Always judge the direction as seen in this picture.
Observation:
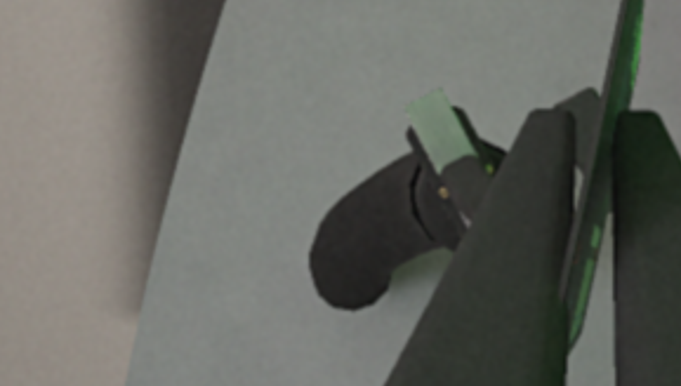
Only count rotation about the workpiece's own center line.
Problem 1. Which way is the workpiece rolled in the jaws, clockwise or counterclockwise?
Clockwise

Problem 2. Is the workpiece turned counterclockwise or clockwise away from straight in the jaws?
Clockwise
